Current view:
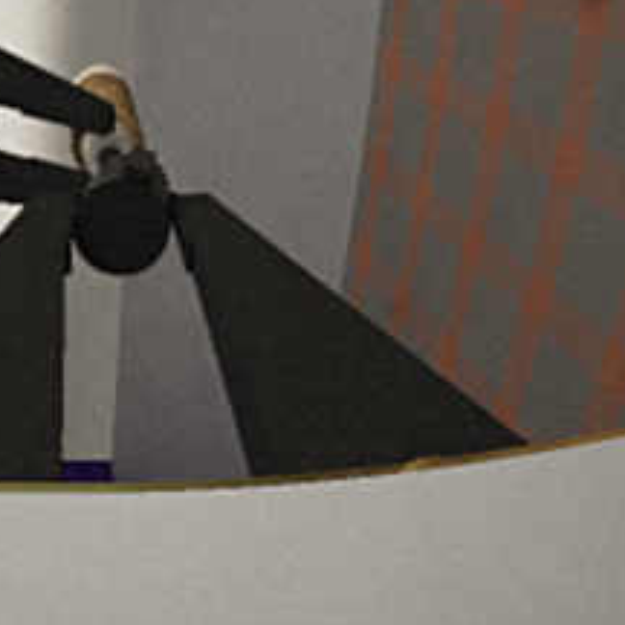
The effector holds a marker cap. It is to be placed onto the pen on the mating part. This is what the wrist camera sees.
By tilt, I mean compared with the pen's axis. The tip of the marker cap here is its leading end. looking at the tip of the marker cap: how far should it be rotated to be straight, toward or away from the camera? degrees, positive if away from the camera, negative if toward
-11°

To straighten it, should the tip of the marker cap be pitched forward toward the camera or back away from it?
The tip should be pitched forward toward the camera.

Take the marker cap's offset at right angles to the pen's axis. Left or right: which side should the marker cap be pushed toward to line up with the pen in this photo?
left

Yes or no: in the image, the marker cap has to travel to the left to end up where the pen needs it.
Yes

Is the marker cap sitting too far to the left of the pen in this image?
No

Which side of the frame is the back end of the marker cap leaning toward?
Left

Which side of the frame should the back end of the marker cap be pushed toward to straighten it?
Right

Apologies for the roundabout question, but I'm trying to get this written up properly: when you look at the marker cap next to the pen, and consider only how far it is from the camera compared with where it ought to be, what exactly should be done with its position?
Move it closer to the camera

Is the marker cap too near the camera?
No
